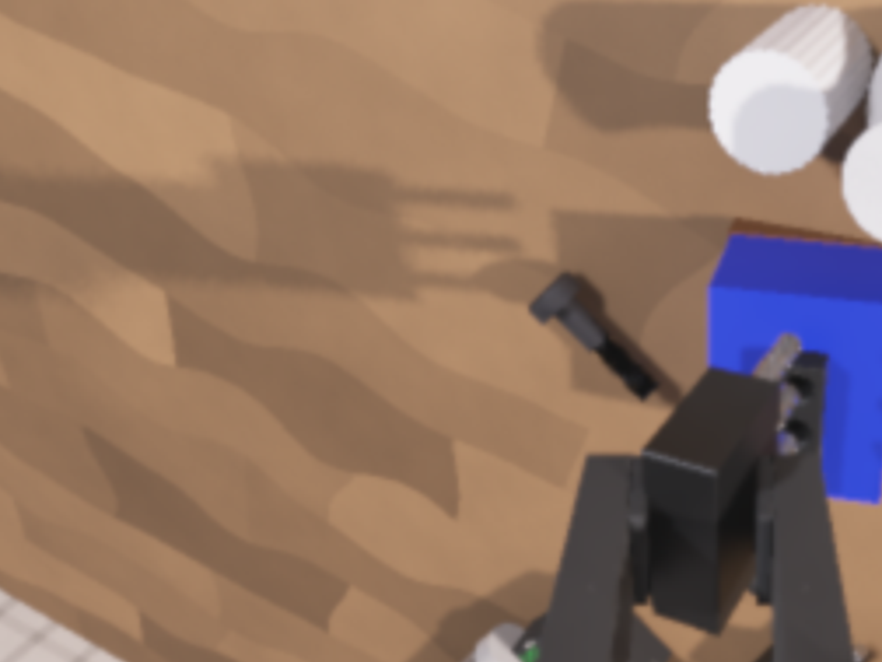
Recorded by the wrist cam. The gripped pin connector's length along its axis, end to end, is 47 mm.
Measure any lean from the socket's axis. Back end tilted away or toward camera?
away
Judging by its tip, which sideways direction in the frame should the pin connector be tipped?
Left
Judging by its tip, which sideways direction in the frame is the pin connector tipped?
Right
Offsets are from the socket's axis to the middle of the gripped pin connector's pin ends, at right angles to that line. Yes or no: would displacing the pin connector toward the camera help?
No
